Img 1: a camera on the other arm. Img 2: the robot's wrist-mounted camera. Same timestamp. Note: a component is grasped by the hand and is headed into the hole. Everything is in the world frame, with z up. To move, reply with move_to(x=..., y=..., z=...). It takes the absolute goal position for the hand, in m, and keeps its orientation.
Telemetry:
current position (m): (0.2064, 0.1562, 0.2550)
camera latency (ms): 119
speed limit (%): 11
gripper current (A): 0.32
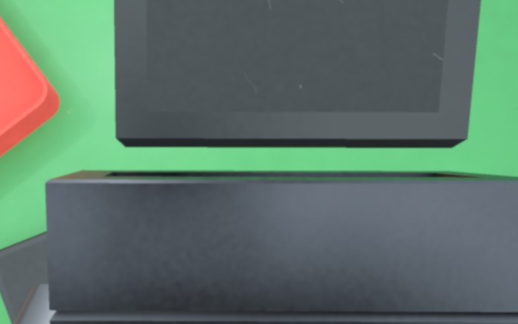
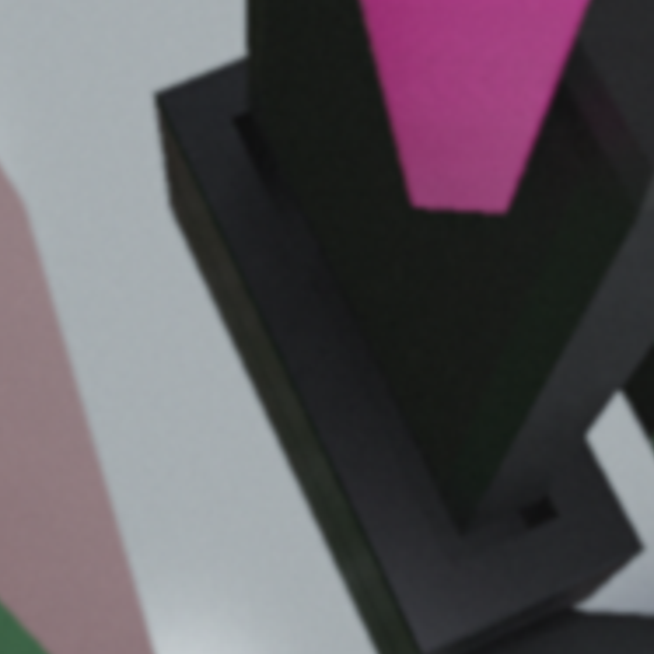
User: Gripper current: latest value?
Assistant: 0.32 A
